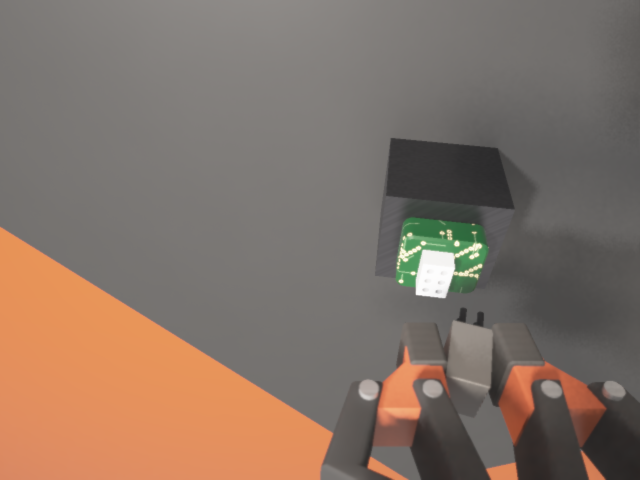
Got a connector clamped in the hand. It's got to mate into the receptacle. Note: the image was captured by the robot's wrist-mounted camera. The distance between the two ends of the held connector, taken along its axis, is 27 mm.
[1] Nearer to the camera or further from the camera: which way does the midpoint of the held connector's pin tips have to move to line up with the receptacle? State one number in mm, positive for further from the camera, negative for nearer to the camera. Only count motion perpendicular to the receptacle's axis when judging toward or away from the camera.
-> 12.4
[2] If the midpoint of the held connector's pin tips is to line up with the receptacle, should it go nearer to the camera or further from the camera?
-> further
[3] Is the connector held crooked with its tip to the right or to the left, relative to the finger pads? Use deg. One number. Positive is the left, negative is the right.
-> -18
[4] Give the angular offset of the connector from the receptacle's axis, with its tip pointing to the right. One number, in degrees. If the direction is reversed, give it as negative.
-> 9
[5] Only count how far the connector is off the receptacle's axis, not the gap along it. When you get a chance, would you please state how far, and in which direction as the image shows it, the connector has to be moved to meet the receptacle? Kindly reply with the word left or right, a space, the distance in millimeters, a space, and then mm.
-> left 9.9 mm
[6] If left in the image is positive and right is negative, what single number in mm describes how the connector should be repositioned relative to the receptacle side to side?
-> +9.9 mm
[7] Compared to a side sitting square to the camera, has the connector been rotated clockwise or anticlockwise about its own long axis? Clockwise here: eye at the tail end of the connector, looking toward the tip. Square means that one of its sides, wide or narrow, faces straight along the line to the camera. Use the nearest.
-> clockwise
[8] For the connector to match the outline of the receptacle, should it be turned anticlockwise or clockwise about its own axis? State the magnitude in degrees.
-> 0 deg
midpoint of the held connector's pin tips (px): (468, 322)
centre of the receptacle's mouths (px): (434, 282)
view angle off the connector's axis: 49 deg
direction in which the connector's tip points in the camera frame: [0.30, -0.63, 0.71]
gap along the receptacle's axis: 30.1 mm
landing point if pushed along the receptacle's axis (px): (460, 256)
